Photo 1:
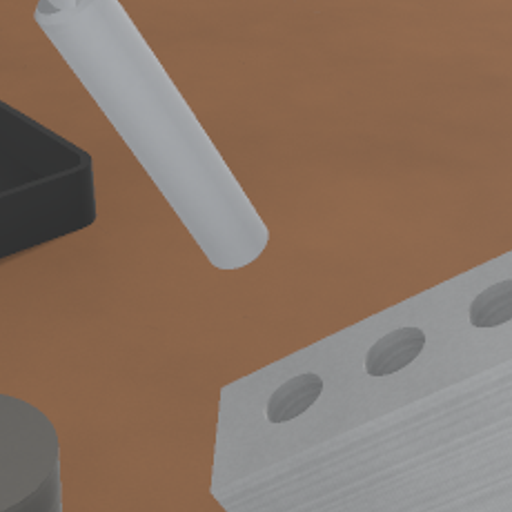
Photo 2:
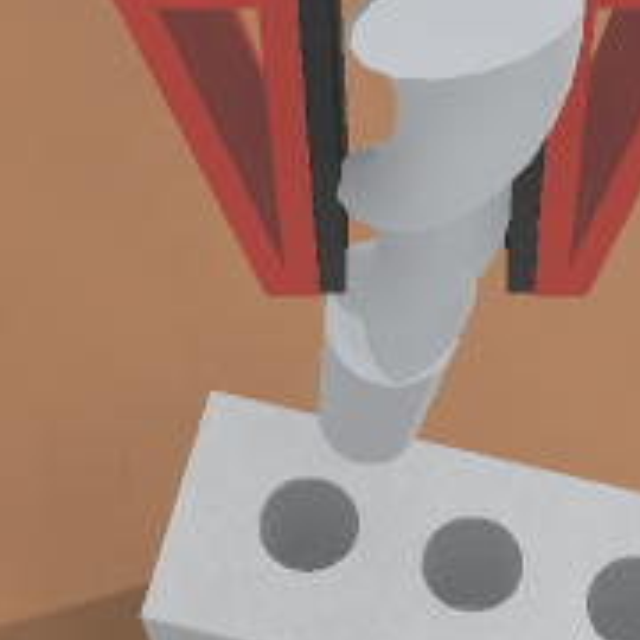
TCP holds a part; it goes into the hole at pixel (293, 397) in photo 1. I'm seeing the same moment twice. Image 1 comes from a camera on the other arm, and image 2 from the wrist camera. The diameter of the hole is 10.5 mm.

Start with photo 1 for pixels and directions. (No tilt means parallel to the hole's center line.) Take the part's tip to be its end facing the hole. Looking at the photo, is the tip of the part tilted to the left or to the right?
To the left.
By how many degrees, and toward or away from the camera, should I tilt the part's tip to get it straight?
18 degrees, toward the camera.
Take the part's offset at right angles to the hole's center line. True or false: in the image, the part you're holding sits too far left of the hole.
False
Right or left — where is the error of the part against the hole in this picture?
Right
